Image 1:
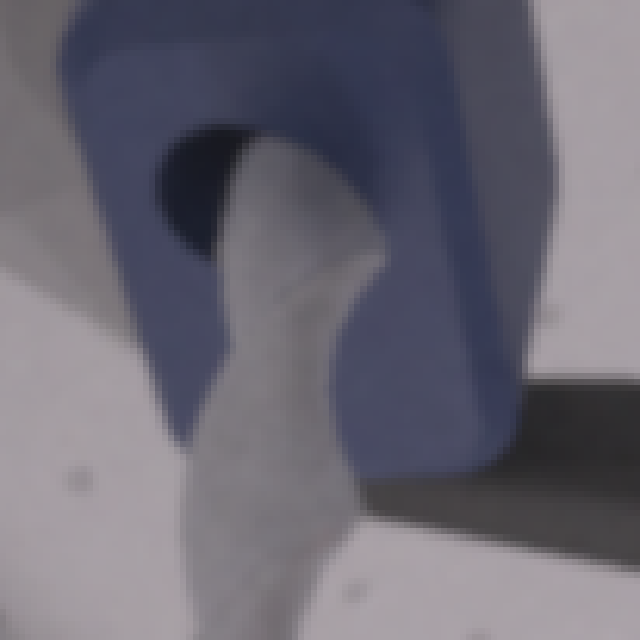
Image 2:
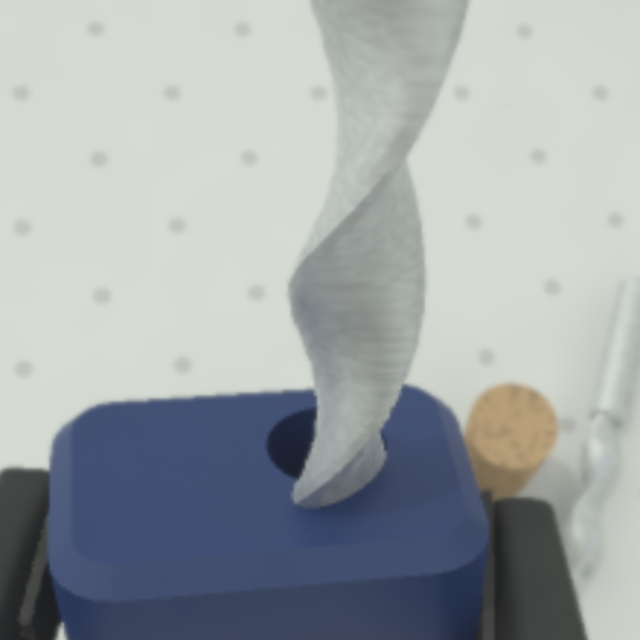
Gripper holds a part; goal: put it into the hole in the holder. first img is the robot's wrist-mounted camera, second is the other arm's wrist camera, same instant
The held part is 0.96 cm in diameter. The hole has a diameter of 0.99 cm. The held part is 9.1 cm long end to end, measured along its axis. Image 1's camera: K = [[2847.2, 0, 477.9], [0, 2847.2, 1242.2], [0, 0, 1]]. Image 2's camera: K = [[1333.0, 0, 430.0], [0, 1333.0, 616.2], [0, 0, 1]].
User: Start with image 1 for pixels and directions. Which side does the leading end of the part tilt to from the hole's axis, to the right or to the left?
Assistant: left

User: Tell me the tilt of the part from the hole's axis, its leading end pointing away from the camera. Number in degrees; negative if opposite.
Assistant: 5

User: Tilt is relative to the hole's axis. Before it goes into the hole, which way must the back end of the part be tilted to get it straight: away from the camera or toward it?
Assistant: The back end must be tilted 5° away from the camera.

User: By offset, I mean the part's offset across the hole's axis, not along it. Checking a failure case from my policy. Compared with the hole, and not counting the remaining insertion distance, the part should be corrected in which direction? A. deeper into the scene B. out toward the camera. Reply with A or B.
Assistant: A

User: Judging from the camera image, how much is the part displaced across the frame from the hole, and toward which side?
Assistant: 4 mm toward the right
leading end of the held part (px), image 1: (311, 195)
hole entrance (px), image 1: (237, 199)
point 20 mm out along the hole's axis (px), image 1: (173, 417)
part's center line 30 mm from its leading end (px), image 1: (272, 511)
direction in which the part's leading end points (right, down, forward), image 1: [0.03, -0.78, 0.63]
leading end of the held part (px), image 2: (339, 475)
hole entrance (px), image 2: (326, 444)
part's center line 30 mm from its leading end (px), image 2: (370, 144)
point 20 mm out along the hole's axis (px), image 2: (325, 229)
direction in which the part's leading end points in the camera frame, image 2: [-0.12, 0.60, 0.79]
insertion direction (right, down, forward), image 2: [-0.05, 0.68, 0.73]
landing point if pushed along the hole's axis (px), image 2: (339, 482)
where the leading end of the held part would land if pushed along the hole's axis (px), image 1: (314, 187)

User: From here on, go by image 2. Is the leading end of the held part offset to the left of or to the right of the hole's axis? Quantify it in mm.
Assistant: right, 1 mm

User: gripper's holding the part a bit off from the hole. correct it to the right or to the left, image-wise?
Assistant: to the left

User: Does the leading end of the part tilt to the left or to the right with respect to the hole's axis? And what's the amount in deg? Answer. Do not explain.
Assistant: left, 3°

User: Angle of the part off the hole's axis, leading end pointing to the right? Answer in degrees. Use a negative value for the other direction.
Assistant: -3
